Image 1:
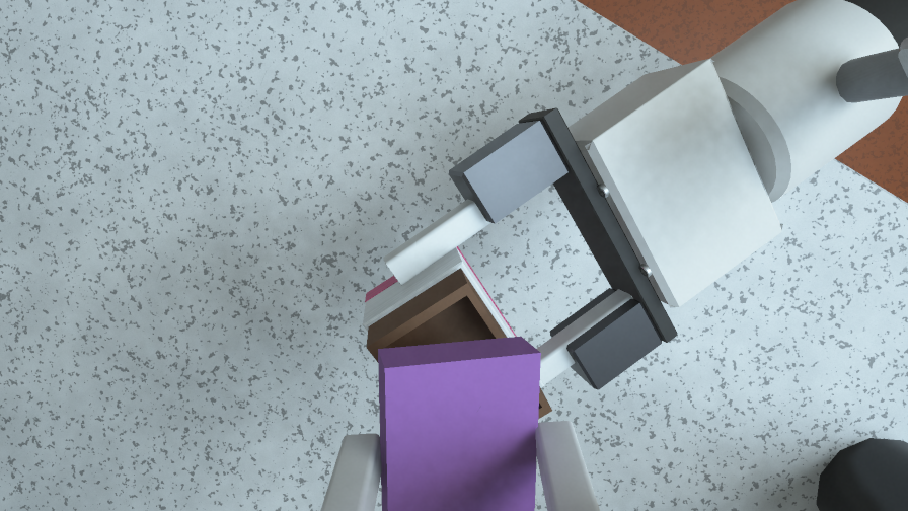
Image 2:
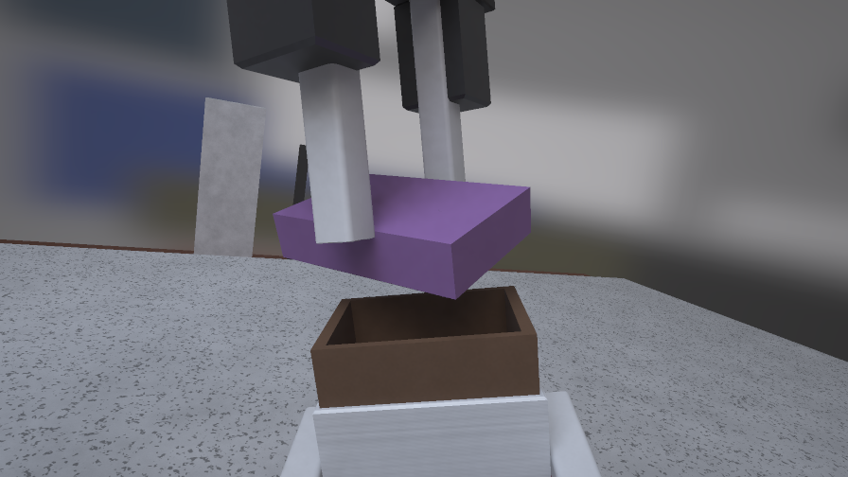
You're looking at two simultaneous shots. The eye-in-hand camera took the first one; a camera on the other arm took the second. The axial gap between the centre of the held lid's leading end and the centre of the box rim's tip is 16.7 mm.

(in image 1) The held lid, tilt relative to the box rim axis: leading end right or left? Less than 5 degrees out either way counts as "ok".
Left
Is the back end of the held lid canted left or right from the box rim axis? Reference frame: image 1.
Right
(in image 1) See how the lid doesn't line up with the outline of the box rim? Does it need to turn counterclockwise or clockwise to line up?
counterclockwise
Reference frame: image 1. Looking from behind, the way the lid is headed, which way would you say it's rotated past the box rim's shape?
Clockwise.
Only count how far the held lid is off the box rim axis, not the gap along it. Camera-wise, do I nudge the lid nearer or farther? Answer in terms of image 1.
nearer
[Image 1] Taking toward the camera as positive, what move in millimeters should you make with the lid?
6.9 mm
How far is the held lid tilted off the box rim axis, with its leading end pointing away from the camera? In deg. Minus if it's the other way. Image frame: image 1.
4
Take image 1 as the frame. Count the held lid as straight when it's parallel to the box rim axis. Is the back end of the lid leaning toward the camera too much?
Yes
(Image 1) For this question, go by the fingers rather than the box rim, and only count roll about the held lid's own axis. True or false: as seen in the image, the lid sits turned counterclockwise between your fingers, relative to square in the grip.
False
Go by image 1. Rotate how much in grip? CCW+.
+6°
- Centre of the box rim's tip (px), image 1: x=463, y=380
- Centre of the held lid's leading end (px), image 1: x=451, y=438
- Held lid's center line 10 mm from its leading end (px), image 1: x=461, y=458
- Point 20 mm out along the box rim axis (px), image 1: x=473, y=418
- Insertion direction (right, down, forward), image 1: [-0.10, -0.28, 0.95]
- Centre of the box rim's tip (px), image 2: x=424, y=314
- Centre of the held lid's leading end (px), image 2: x=405, y=245
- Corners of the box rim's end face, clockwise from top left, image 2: x=341, y=299, x=514, y=285, x=537, y=334, x=310, y=350
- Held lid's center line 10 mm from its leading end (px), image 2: x=401, y=211
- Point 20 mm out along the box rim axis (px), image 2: x=417, y=239
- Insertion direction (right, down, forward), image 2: [0.10, 0.97, 0.22]
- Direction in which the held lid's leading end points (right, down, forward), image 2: [0.11, 0.91, 0.39]
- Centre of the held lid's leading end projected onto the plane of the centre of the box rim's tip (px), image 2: x=411, y=303
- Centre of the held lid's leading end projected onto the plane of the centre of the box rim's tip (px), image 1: x=445, y=404
